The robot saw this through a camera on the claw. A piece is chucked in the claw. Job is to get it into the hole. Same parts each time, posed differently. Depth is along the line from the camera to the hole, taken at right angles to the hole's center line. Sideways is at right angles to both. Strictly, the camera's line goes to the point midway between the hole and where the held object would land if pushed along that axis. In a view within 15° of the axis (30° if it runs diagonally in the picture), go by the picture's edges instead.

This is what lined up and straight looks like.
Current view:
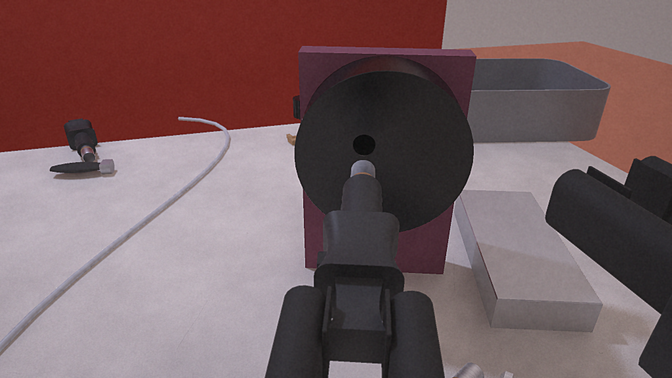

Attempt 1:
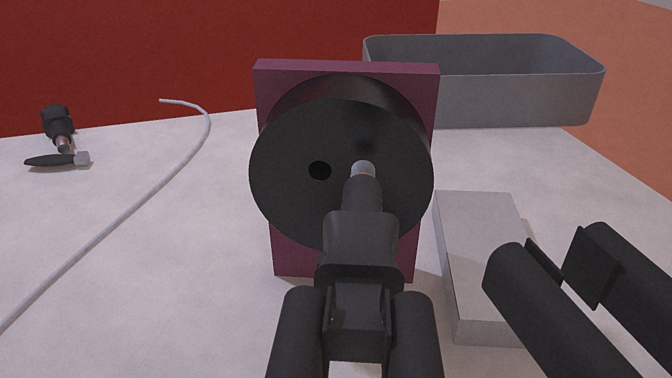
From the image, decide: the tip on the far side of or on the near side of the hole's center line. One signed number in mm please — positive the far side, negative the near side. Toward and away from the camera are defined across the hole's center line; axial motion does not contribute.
-11
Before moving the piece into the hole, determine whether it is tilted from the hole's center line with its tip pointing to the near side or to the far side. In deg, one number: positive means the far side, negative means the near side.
6
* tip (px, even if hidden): [363, 170]
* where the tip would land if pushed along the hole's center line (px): [363, 158]

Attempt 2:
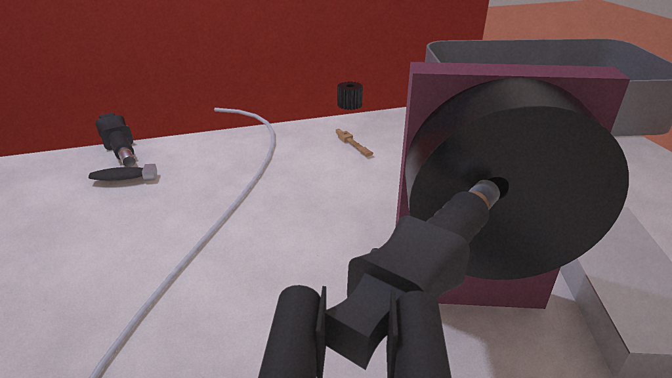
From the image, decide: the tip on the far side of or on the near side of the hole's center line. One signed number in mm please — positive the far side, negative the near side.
-3
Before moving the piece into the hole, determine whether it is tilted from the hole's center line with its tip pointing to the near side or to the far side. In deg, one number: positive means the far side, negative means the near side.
20
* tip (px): [487, 191]
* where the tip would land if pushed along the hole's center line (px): [485, 186]

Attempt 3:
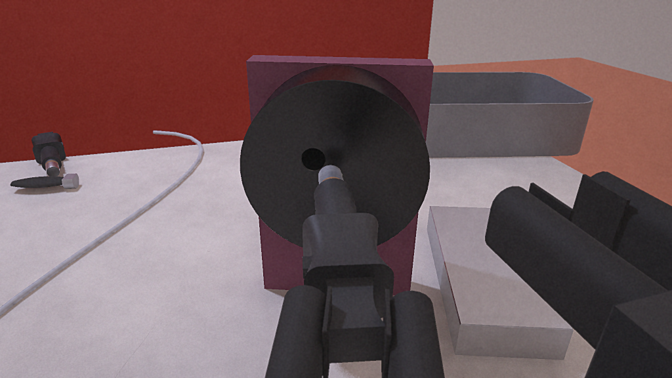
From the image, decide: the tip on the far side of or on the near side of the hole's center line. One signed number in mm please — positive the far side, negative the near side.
1
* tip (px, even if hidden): [330, 175]
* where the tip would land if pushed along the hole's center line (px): [332, 165]

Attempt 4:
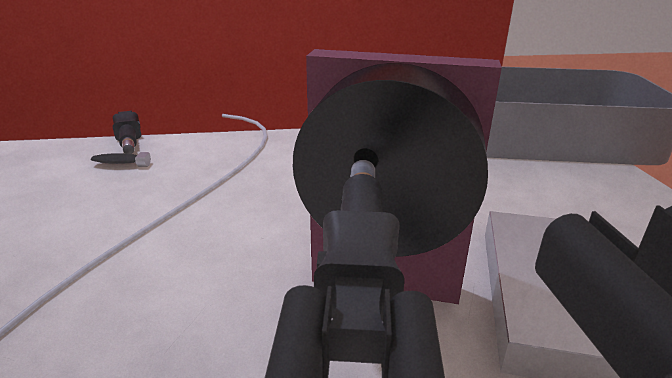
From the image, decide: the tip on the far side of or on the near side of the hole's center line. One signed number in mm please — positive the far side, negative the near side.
2
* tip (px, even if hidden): [363, 170]
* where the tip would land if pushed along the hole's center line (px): [365, 163]

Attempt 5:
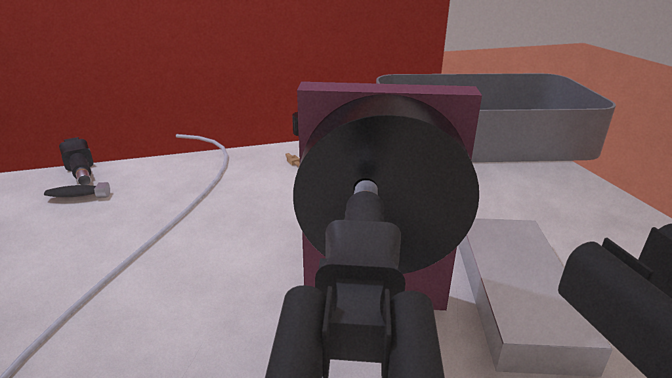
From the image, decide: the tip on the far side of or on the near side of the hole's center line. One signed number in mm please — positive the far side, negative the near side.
-5
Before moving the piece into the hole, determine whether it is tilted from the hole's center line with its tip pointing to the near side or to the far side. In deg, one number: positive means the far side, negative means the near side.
6
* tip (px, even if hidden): [366, 190]
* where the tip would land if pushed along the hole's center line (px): [366, 180]

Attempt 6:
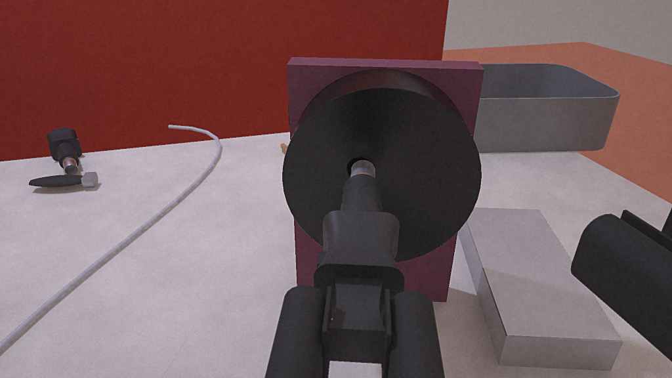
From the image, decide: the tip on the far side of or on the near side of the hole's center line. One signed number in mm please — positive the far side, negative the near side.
0
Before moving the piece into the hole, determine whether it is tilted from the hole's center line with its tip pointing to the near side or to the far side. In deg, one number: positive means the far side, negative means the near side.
0
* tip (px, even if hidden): [363, 170]
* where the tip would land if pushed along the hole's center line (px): [363, 169]

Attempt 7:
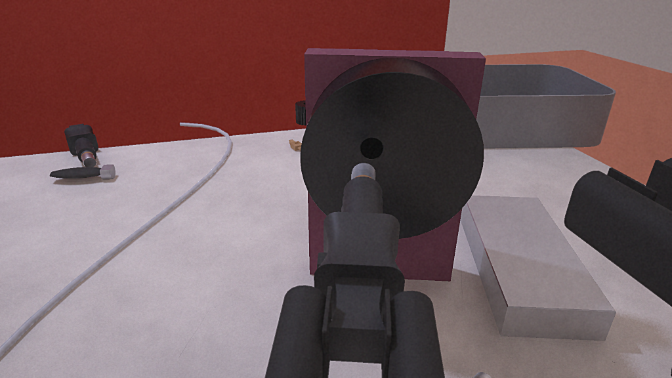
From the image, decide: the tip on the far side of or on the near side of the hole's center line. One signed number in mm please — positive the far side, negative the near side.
2
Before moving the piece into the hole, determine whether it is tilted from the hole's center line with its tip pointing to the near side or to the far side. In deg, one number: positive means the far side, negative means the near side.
0
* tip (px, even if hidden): [363, 173]
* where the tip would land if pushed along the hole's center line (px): [364, 153]
